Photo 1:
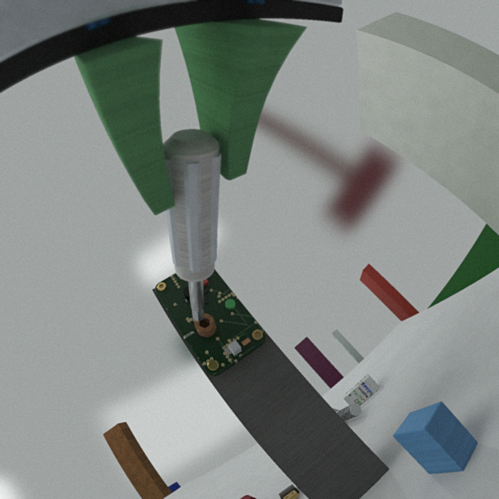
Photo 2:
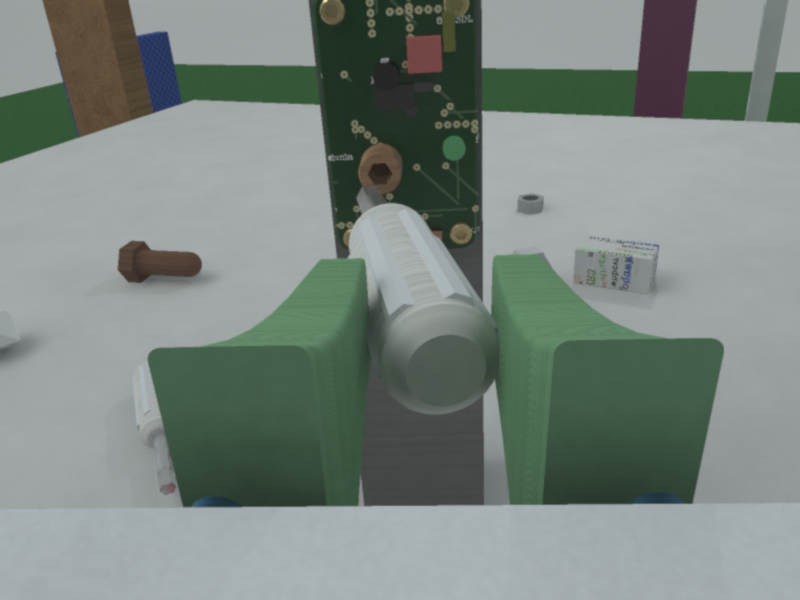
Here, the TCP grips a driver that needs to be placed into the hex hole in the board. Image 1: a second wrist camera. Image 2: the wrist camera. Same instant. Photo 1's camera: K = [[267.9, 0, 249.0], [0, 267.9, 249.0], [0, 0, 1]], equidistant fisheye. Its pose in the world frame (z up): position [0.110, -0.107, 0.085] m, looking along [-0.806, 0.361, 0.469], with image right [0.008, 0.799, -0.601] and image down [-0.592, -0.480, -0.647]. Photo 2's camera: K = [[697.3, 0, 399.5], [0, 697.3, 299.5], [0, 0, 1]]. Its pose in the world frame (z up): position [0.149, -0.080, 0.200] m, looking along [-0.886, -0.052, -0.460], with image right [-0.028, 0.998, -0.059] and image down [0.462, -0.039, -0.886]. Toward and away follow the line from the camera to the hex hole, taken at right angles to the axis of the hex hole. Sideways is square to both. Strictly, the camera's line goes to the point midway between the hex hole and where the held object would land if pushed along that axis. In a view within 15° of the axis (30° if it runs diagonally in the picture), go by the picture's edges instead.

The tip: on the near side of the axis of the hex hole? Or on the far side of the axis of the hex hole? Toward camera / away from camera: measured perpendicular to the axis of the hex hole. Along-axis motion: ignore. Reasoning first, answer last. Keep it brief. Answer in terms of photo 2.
Photo 2: tip at (369, 196), hex hole at (380, 173)
Photo 1: tip at (198, 316), hex hole at (204, 322)
Let g be the gap along the axis, d the offset away from photo 2's camera, and s the offset to the right in photo 2
s ≈ -1.6 mm
In photo 2 it looks 6.1 mm out along the axis: 0.3 g + 0.95 d + 0.01 s = 6.1
In photo 1 it looks 4.2 mm out along the axis: 0.38 g - 0.92 d - 0.04 s = 4.2
Solving: g = 15.0 mm, d = 1.7 mm
Answer: far side
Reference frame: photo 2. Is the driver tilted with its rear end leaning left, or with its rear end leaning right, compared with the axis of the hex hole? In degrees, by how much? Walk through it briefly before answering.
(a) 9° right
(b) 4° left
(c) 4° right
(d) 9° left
Tip at (369, 196)
50 mm back along its center line: (397, 260)
If it were straight, that would be at (351, 282)
The difference has a component of 40.3 px right
At about 5.24 px/mm, that's 40.3 / 5.24 = 7.7 mm
Its rear end leans asin(7.7 / 50) = 9° that way, so its tip points left
Answer: a
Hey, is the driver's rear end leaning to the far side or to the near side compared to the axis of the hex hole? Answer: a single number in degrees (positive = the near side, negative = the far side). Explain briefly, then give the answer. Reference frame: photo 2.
Tip at (369, 196)
50 mm back along its center line: (397, 260)
If it were straight, that would be at (351, 282)
The difference has a component of 28.4 px to the near side
At about 4.73 px/mm, that's 28.4 / 4.73 = 6.0 mm
Its rear end leans asin(6.0 / 50) = 7° that way, so its tip points to the far side
Answer: 7
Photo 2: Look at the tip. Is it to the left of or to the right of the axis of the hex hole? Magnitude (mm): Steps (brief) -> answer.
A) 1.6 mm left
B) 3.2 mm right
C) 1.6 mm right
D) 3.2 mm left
Tip at (369, 196), hex hole at (380, 173)
Gap along the axis ≈ 14.9 mm
Pushed straight in, it lands at (373, 178)
Its miss has a component of 6.0 px left
Scale that way ≈ 3.66 px/mm
Offset = 6.0 / 3.66 = 1.6 mm
Answer: A
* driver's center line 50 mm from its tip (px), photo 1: (193, 247)
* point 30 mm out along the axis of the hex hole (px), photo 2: (373, 212)
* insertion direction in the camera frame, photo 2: [0.03, -0.46, 0.89]
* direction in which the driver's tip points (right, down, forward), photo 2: [-0.15, -0.38, 0.91]
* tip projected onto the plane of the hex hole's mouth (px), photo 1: (202, 326)
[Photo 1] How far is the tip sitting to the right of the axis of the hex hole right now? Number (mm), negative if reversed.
-1.7
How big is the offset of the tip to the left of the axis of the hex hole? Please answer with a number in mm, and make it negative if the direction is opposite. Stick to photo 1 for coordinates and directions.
1.7
